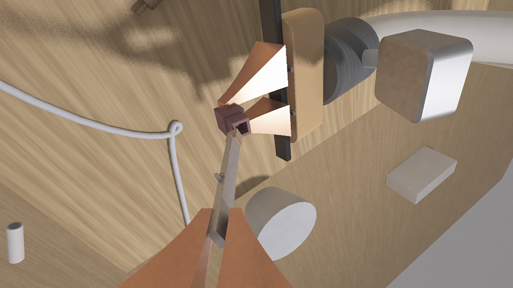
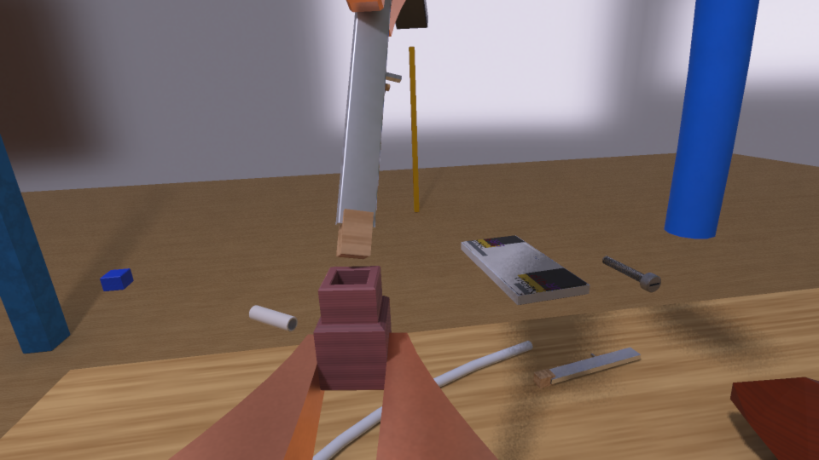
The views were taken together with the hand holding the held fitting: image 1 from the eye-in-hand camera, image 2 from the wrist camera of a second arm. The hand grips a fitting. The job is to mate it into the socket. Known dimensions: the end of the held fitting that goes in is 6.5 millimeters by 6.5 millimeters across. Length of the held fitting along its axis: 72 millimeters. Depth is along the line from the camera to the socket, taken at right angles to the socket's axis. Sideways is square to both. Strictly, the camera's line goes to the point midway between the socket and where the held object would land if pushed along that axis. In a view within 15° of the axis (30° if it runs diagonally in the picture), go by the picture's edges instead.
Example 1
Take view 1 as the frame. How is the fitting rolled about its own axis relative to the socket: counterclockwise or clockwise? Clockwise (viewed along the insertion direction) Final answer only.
Counterclockwise
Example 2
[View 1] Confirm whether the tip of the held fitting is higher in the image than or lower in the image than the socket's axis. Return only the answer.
Lower
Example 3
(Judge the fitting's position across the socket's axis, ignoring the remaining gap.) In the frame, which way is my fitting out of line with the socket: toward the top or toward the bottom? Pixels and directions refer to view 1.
bottom
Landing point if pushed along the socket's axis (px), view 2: (353, 265)
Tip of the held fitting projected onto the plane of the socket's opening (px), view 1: (233, 133)
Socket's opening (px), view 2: (351, 276)
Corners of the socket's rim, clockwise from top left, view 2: (337, 269), (370, 269), (366, 283), (330, 284)
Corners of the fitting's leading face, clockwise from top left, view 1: (227, 132), (237, 127), (242, 136), (233, 141)
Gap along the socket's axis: 2 mm
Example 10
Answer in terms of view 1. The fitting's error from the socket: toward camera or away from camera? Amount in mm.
Toward camera, 3 mm.
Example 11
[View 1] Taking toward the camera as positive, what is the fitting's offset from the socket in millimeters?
3 mm
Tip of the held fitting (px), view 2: (352, 256)
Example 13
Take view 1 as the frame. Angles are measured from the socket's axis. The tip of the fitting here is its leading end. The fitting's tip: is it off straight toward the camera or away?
Away, by 19.4°.
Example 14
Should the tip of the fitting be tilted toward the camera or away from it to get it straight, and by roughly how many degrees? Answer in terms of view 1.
Toward the camera, 19.4°
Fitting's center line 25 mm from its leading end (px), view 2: (361, 151)
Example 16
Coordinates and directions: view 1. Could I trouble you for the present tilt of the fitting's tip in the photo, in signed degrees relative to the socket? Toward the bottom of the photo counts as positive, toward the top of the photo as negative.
-23.3°
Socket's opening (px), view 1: (242, 129)
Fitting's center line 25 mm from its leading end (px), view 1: (231, 159)
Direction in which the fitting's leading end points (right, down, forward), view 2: [-0.05, 0.98, -0.20]
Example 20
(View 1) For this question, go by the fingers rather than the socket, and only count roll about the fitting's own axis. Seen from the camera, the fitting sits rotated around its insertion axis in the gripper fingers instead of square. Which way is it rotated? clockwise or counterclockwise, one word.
counterclockwise
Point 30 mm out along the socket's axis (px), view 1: (268, 153)
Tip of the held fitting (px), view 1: (235, 134)
